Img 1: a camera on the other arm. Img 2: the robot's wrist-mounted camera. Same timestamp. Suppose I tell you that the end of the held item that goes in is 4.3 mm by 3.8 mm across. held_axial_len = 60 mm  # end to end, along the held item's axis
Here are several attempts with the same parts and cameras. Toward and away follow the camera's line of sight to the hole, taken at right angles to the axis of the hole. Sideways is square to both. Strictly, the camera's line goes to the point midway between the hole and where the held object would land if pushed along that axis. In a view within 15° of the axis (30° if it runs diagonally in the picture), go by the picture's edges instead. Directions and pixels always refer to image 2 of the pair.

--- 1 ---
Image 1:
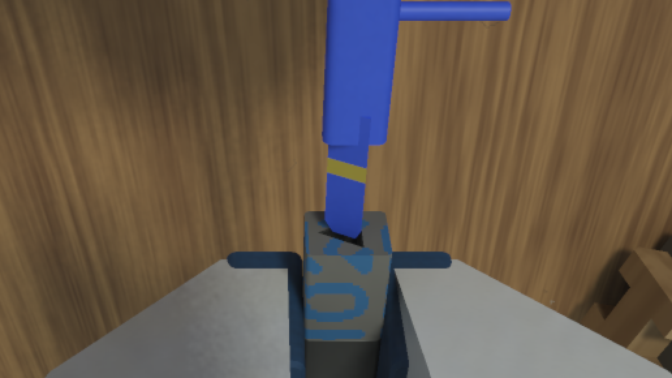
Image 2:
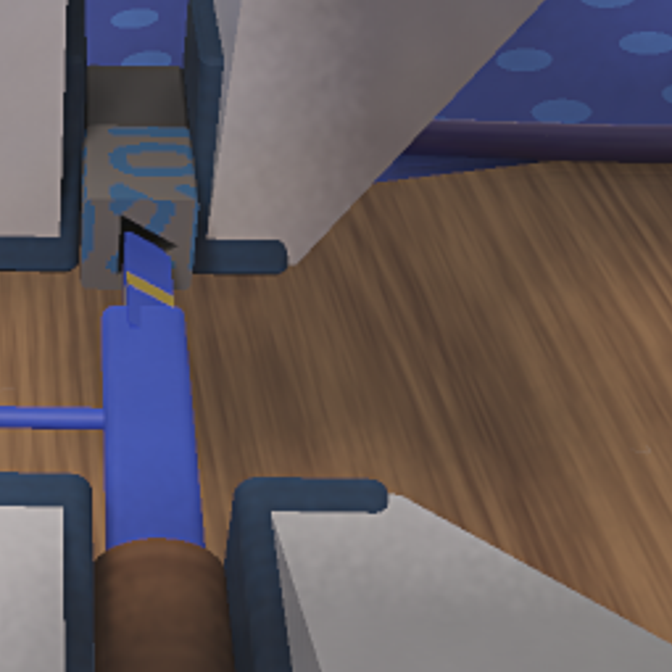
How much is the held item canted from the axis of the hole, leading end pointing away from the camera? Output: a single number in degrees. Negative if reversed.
0
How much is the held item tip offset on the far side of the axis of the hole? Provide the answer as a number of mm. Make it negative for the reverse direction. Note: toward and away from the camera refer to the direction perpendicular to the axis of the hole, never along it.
0.0
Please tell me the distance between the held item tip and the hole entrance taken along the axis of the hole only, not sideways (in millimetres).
0.1

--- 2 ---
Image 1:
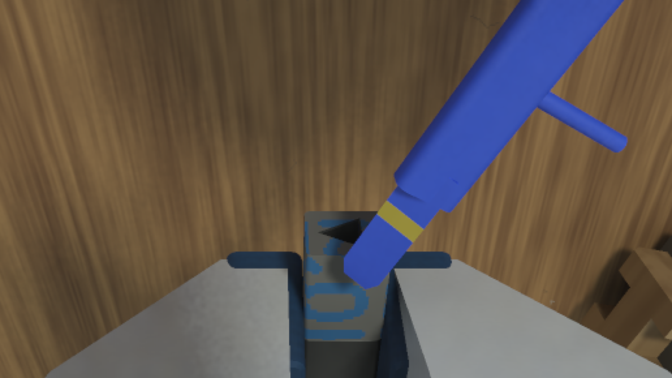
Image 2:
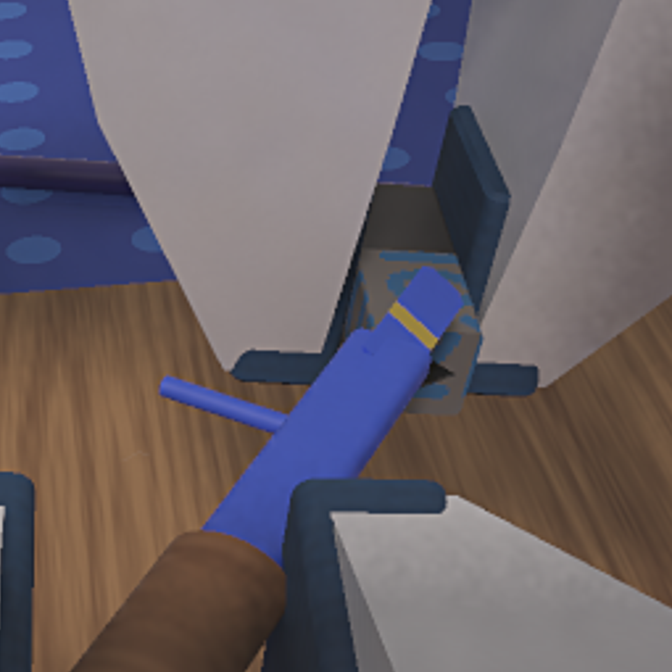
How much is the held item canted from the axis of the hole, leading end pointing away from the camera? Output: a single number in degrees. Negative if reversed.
13
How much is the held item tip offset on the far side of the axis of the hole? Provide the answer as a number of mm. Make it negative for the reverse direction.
-8.0
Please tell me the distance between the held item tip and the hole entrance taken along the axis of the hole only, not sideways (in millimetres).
0.5

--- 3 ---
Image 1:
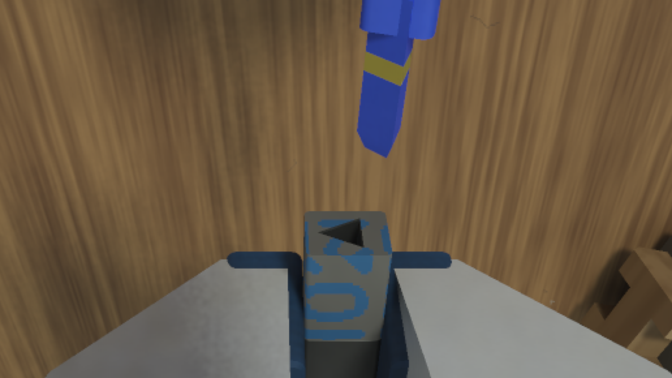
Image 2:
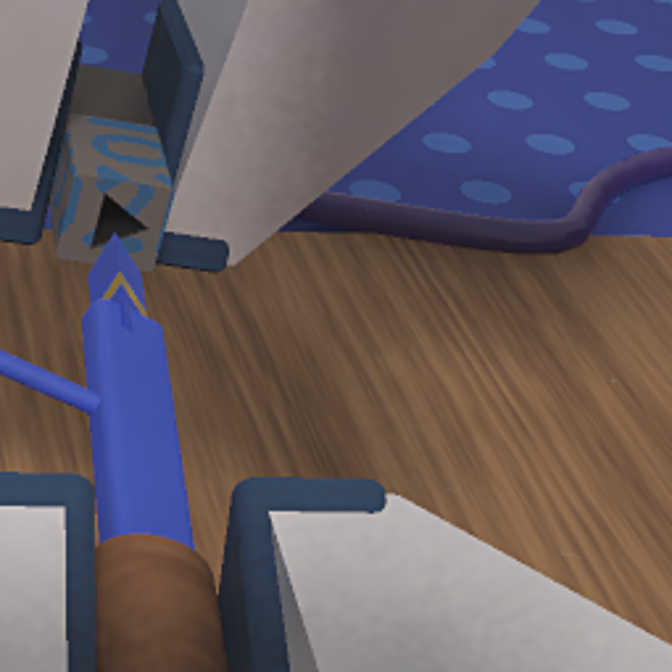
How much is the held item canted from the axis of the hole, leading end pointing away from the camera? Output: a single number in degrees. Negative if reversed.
-1
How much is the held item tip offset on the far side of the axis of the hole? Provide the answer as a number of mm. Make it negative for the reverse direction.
-4.4
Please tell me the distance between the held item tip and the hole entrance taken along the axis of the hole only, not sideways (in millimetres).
12.0

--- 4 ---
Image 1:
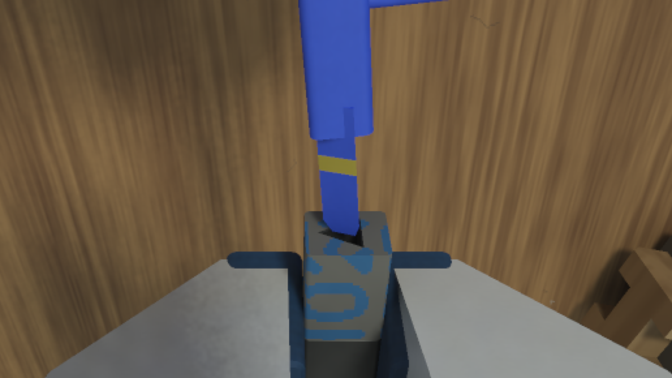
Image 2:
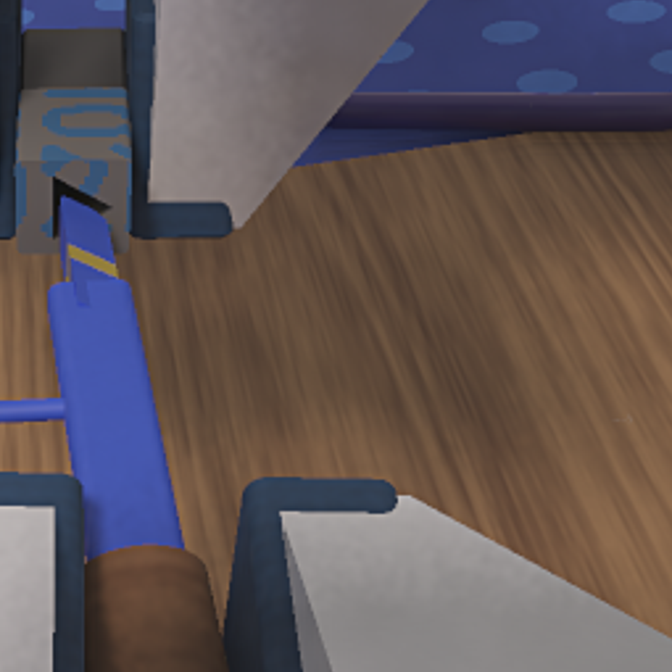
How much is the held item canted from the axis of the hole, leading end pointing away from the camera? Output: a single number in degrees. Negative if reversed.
-6
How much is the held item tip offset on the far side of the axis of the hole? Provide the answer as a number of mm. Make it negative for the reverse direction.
0.0
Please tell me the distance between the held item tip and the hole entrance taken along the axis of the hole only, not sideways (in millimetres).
0.3

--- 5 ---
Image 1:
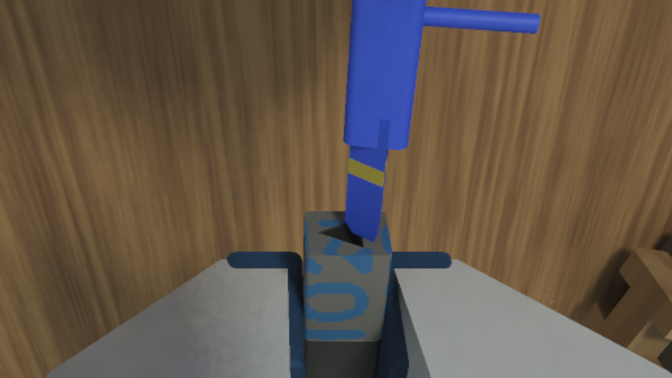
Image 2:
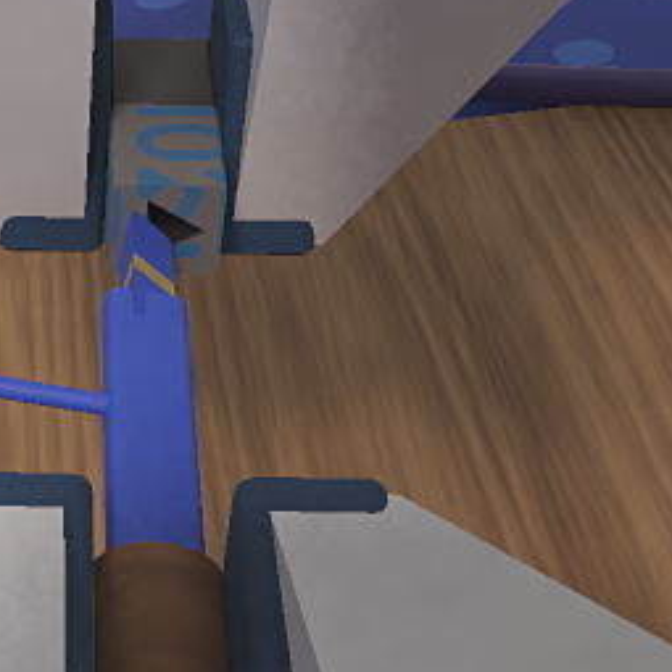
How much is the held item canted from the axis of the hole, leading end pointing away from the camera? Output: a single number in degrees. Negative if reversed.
0
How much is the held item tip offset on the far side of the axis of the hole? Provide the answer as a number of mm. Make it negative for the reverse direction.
-0.8
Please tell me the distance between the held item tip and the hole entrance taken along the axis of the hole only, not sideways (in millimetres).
0.2
